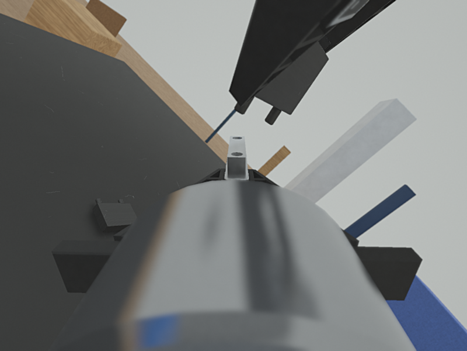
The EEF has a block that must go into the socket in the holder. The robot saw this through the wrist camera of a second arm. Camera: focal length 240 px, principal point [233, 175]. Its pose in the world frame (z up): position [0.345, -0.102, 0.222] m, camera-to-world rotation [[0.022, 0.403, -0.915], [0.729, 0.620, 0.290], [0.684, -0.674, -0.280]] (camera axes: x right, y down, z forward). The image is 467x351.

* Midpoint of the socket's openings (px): [237, 145]
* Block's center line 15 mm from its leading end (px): [271, 92]
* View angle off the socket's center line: 74°
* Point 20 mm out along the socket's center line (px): [237, 108]
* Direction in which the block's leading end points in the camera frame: [-0.51, 0.78, 0.36]
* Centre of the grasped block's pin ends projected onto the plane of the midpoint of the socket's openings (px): [253, 146]
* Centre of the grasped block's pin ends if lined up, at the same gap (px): [237, 117]
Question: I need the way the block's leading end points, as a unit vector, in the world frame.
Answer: [-0.03, 0.22, -0.98]
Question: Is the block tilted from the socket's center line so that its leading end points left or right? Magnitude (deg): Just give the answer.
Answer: 30° left
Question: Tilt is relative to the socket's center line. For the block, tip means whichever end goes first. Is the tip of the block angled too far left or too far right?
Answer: Too far left
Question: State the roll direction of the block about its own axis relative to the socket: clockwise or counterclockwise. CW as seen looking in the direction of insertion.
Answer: Clockwise
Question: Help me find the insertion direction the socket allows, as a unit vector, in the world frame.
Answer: [0.00, 0.68, -0.74]
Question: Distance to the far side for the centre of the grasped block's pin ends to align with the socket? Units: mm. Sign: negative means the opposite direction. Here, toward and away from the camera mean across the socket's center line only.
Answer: 0.9
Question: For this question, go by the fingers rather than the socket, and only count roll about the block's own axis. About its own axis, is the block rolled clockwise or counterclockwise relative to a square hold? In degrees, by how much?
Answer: 13° clockwise
